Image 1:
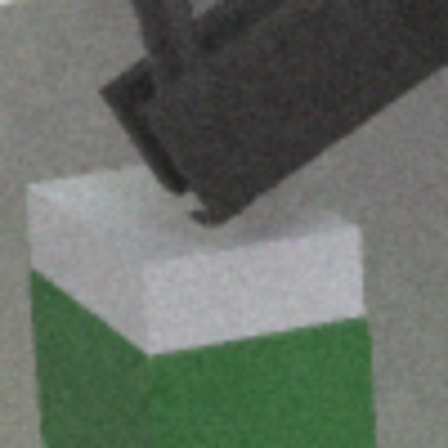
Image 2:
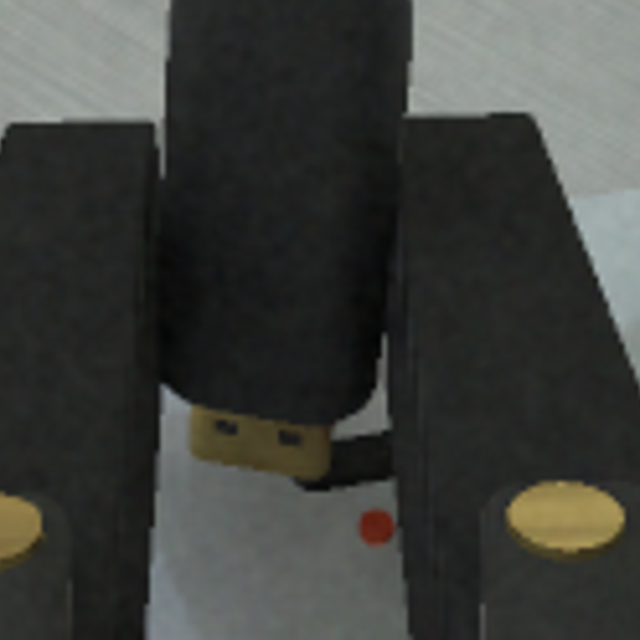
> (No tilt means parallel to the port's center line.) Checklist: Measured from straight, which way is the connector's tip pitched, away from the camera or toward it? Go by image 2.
The tip is pitched 8.3° toward the camera.
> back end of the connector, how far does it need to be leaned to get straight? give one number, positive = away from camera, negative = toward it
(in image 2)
-8.3°
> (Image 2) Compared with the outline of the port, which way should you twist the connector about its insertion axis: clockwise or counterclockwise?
Twist it counterclockwise.
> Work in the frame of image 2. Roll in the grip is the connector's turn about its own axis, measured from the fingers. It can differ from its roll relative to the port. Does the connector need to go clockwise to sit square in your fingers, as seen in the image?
No
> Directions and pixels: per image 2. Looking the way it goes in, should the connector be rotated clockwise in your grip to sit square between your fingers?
No
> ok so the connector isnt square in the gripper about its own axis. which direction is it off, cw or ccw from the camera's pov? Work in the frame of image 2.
cw
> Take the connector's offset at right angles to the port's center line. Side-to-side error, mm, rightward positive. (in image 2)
-6 mm
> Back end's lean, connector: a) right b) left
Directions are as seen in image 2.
a
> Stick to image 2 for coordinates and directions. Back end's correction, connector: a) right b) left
b
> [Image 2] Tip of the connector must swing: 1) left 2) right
2
